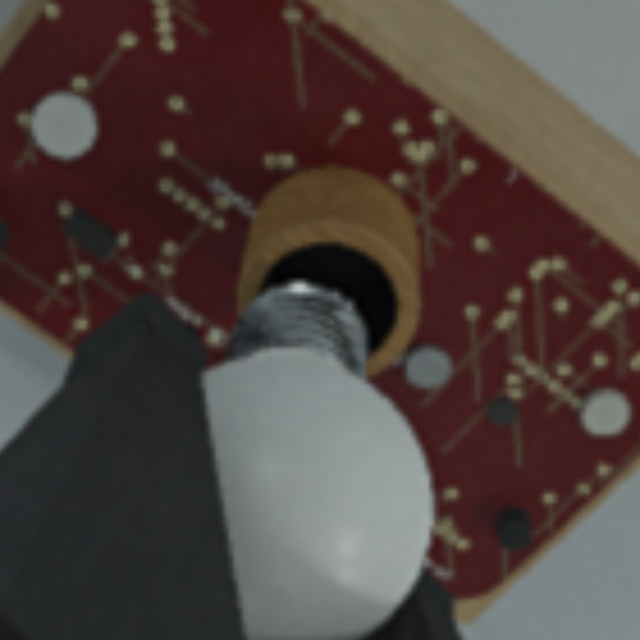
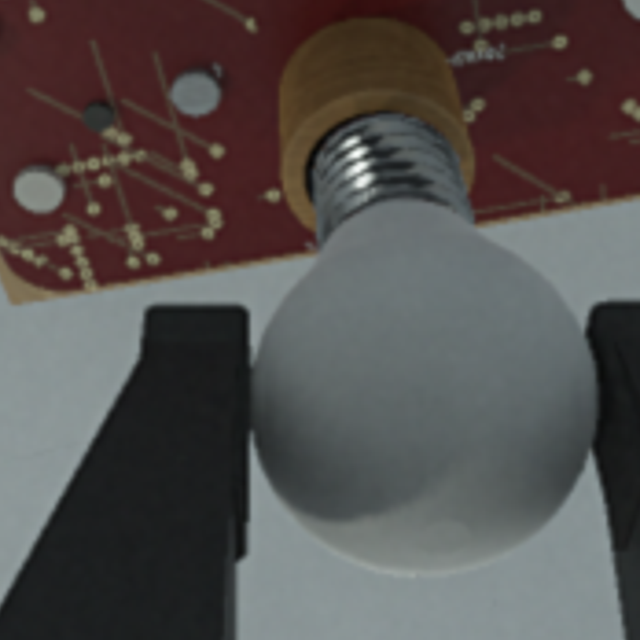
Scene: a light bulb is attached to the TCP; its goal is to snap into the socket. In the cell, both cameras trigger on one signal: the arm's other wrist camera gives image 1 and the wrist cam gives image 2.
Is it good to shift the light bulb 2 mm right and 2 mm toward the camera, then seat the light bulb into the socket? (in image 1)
Yes. It's already straight, so go ahead.
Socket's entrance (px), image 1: [327, 306]
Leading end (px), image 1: [300, 342]
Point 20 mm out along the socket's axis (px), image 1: [318, 405]
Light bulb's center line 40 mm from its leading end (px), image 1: [269, 578]
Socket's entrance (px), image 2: [378, 175]
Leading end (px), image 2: [385, 172]
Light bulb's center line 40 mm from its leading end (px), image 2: [438, 504]
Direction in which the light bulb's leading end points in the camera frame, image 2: [-0.02, -0.58, 0.81]
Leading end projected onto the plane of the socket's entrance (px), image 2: [382, 147]
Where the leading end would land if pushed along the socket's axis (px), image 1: [302, 323]
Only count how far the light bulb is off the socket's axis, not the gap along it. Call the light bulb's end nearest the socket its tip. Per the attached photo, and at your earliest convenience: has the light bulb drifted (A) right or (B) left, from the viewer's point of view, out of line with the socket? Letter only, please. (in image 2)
A
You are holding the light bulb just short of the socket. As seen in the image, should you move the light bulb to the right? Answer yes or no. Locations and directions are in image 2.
No
